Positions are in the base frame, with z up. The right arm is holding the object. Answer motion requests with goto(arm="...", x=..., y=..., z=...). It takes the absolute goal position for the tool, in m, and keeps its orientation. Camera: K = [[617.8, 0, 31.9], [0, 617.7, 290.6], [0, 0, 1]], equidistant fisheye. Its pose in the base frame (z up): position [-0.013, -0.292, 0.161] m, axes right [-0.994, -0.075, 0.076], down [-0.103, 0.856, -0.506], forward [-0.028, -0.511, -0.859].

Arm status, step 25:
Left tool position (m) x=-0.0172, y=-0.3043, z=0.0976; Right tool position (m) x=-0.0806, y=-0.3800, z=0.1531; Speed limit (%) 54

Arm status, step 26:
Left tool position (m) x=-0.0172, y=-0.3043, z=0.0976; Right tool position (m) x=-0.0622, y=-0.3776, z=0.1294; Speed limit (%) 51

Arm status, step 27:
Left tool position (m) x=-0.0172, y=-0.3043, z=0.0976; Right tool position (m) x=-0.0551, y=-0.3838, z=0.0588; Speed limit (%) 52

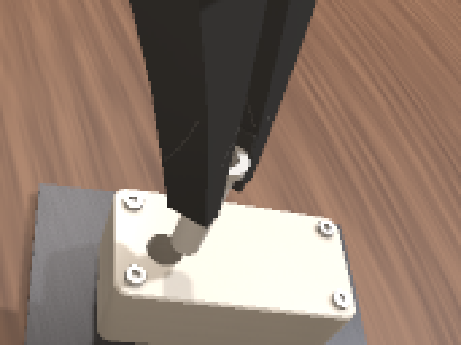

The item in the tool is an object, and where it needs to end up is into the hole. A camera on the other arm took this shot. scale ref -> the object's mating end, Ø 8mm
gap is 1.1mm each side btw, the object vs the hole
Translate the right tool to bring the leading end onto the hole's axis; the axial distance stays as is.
goto(arm="right", x=-0.0519, y=-0.3868, z=0.0588)
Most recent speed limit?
52%
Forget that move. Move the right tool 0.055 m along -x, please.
goto(arm="right", x=-0.1101, y=-0.3838, z=0.0588)
